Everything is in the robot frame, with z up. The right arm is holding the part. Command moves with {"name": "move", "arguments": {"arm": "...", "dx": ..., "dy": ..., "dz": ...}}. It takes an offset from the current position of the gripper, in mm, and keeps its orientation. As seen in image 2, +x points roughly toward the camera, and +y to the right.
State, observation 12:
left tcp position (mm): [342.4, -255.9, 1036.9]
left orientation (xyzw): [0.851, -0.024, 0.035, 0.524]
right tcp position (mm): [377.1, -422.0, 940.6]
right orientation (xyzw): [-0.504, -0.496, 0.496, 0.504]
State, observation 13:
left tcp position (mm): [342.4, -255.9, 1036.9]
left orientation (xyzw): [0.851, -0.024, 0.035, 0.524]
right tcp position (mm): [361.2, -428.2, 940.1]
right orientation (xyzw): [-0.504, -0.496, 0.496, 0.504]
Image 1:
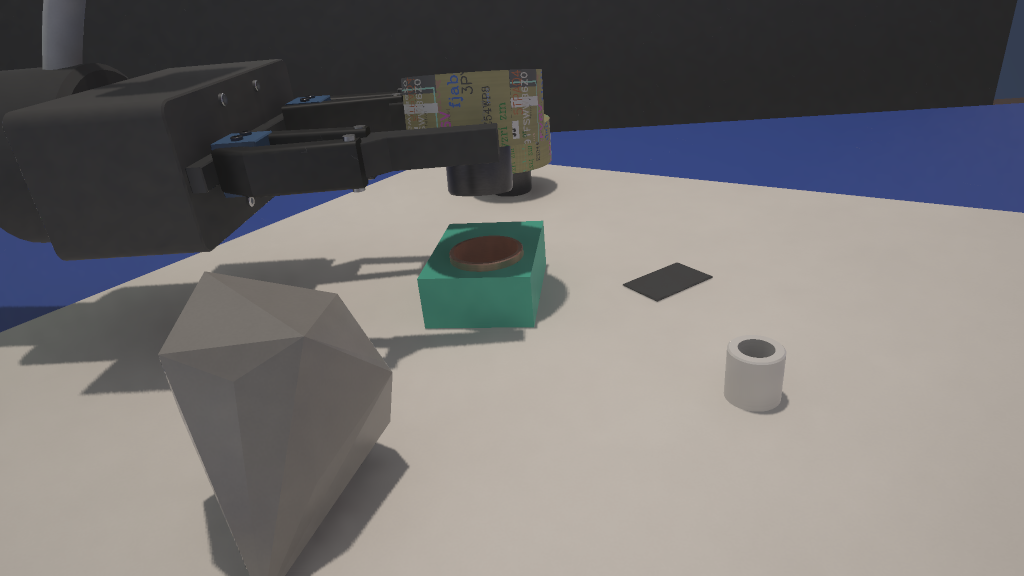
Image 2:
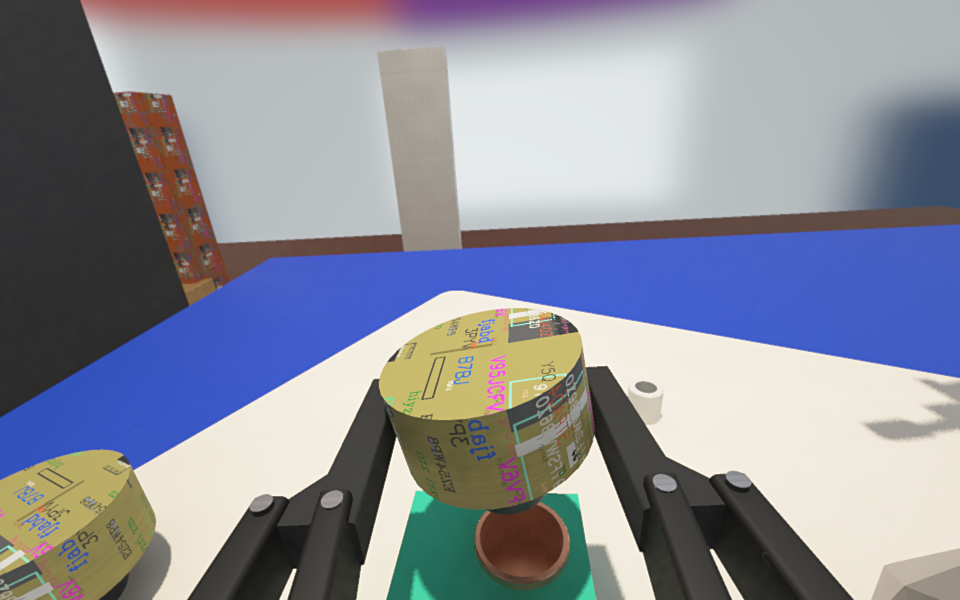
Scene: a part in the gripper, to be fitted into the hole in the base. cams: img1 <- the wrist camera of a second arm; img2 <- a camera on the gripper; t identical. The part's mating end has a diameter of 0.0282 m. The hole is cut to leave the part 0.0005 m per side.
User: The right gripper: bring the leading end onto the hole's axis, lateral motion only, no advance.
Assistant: {"name": "move", "arguments": {"arm": "right", "dx": 0.2, "dy": 2.8, "dz": 0.0}}
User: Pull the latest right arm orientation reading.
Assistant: [-0.504, -0.496, 0.496, 0.504]
